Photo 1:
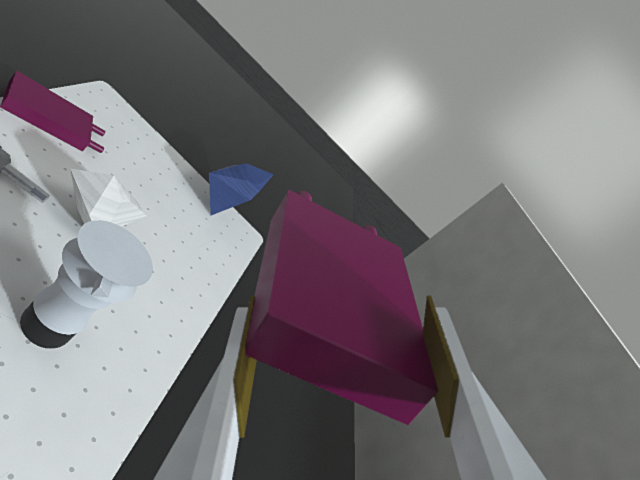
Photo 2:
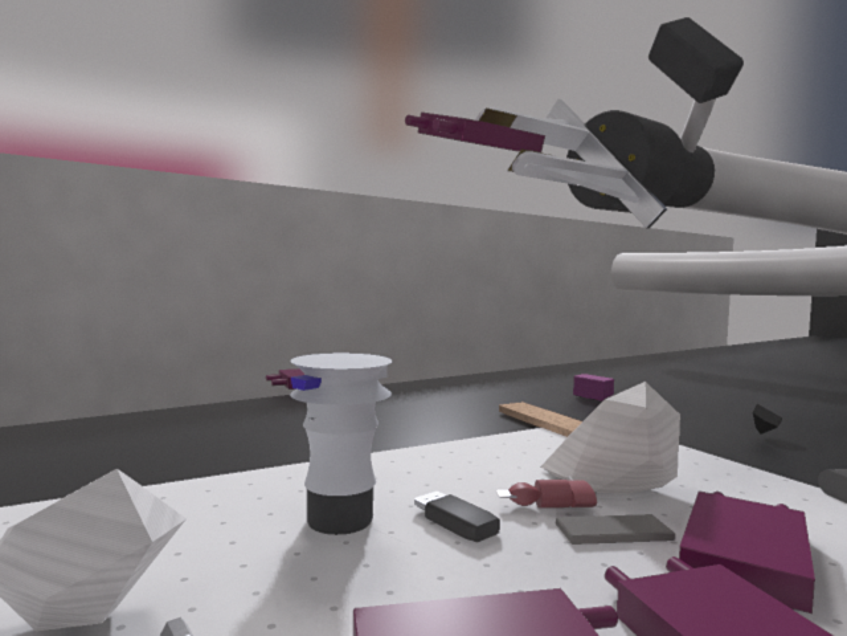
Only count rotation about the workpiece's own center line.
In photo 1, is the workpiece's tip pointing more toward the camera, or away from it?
away
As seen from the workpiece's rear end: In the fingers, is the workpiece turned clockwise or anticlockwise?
clockwise
